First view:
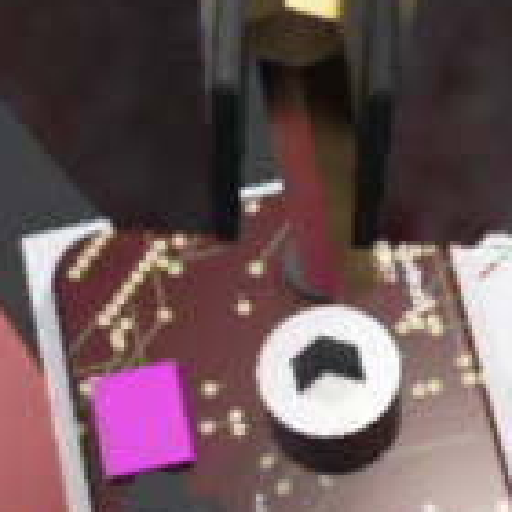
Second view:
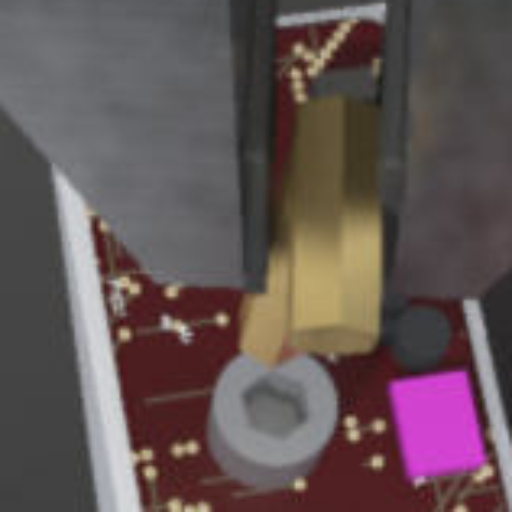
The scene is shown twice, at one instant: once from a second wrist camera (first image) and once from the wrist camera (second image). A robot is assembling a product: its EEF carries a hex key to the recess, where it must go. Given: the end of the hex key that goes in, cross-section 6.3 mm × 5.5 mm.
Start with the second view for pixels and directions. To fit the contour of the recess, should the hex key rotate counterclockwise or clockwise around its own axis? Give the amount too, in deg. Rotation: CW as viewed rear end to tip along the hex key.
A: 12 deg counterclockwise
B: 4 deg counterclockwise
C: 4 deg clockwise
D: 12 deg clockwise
A
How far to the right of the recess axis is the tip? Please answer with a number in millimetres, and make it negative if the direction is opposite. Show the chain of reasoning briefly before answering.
Tip at [272, 333], recess at [275, 405]
Gap along the axis ≈ 18.5 mm
Pushed straight in, it lands at [252, 398]
Its miss has a component of 24.5 px left
Scale that way ≈ 10.97 px/mm
Offset = 24.5 / 10.97 = 2.2 mm
So: -2.2
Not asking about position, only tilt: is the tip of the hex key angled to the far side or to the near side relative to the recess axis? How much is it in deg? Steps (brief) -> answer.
Tip at [272, 333]
30 mm back along its center line: [324, 190]
If it were straight, that would be at [317, 190]
The difference has a component of 3.1 px to the far side
At about 13.8 px/mm, that's 3.1 / 13.8 = 0.2 mm
Its rear end leans asin(0.2 / 30) = 0° that way
So: 0 deg
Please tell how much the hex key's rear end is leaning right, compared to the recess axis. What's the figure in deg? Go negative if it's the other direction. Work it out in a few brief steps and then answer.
Tip at [272, 333]
30 mm back along its center line: [324, 190]
If it were straight, that would be at [317, 190]
The difference has a component of 7.0 px right
At about 14.87 px/mm, that's 7.0 / 14.87 = 0.5 mm
Its rear end leans asin(0.5 / 30) = 1° that way, so its tip points left
So: 1
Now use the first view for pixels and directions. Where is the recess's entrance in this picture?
[328, 370]
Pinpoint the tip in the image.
[340, 268]
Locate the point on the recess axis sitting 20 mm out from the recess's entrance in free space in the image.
[309, 252]
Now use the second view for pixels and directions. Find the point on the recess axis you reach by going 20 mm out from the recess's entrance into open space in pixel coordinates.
[300, 335]
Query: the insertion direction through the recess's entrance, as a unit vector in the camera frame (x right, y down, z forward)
[-0.11, 0.25, 0.96]
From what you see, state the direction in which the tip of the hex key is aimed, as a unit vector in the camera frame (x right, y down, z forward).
[-0.12, 0.25, 0.96]
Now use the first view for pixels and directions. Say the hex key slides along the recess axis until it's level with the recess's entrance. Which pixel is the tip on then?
[355, 375]
